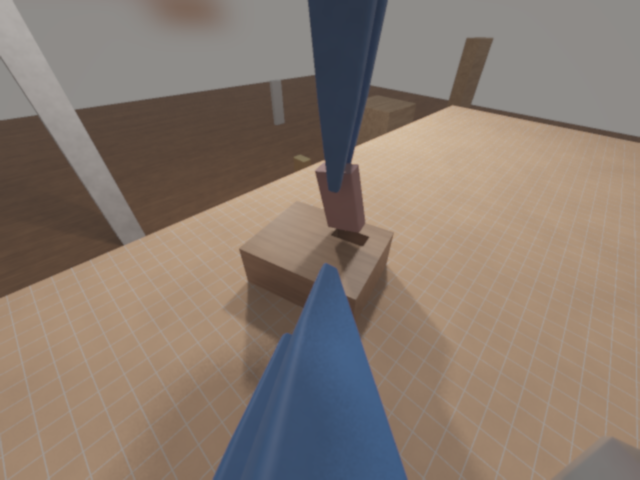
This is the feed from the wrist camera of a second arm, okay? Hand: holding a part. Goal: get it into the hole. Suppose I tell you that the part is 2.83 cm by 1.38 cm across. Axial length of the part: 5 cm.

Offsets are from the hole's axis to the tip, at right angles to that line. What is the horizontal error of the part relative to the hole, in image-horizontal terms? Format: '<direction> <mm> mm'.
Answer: left 3.6 mm

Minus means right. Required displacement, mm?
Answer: -3.6 mm

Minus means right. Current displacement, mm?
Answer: 3.6 mm

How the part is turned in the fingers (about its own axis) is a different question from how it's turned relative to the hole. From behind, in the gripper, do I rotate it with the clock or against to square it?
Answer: against

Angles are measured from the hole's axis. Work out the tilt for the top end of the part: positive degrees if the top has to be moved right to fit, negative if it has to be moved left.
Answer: +12°

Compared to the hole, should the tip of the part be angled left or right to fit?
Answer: Left.

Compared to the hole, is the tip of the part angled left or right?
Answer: Right.
